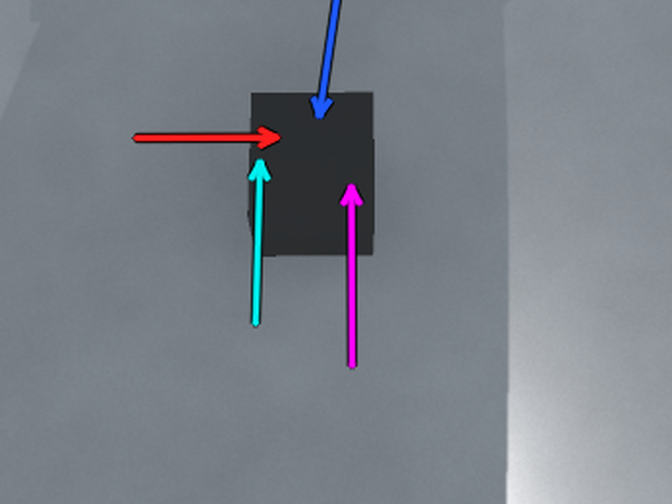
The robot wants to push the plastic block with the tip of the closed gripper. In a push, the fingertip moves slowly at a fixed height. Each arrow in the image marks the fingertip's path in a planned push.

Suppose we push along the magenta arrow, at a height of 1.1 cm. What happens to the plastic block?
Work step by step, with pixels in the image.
The push goes from (352, 365) to (351, 187).
In the image, it goes mostly up.
The center of mass is at (313, 175).
The push's line passes right of the center of mass.
Pushing up, right of the center of mass, turns it counterclockwise.
Answer: It slides, and turns counterclockwise by about 20° (seen from above).
